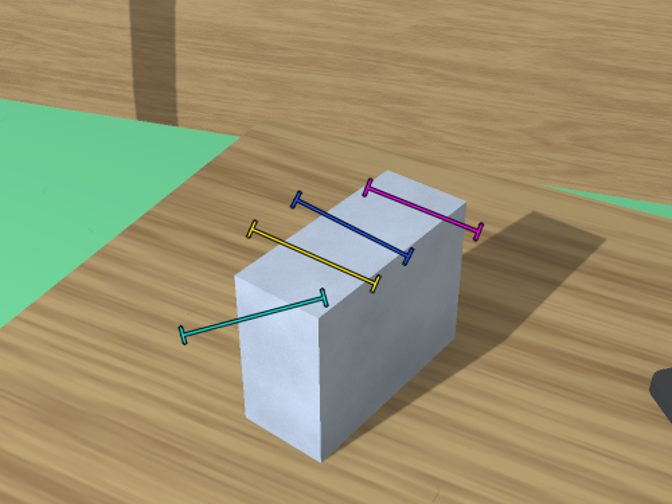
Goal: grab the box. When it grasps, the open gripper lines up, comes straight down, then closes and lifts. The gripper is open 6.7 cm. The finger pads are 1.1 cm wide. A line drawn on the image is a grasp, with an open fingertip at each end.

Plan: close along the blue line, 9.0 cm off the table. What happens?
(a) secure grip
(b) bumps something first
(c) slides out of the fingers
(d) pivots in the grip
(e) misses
e
